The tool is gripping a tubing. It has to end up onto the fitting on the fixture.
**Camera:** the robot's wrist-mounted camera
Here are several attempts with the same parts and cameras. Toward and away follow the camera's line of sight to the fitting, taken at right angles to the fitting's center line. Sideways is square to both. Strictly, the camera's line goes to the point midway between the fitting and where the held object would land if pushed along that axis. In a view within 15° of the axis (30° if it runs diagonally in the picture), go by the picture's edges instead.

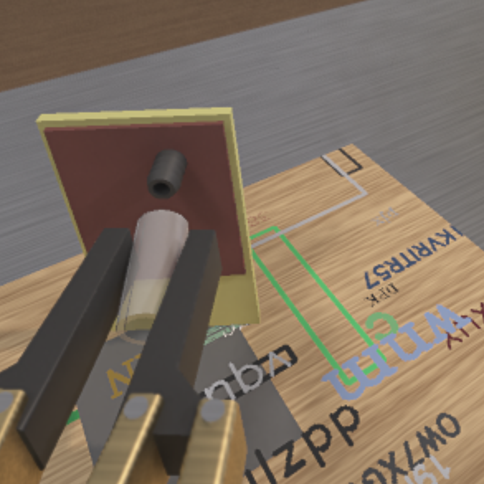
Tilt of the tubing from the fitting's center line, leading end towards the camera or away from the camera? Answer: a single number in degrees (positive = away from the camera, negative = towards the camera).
-5
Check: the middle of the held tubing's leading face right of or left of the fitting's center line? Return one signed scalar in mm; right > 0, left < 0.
+4.0
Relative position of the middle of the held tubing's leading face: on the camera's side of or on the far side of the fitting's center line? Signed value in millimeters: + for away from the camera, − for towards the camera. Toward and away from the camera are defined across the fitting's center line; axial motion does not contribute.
+3.3
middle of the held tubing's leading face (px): (163,225)
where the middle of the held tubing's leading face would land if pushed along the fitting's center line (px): (171,200)

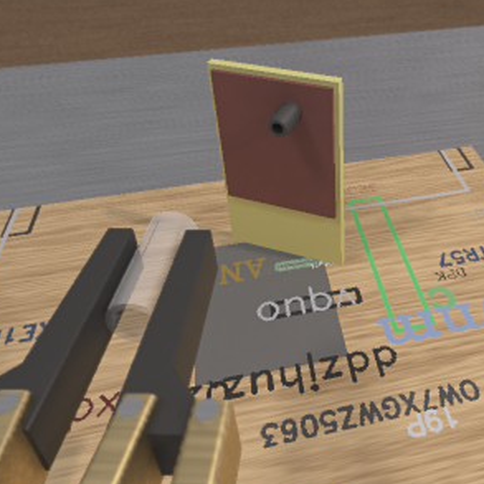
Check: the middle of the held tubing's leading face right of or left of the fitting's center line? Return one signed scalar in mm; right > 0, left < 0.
-4.5
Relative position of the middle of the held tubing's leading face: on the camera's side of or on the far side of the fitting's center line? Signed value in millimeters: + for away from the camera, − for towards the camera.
-5.5
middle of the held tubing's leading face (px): (174,229)
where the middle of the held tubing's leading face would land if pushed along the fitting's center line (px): (275,113)
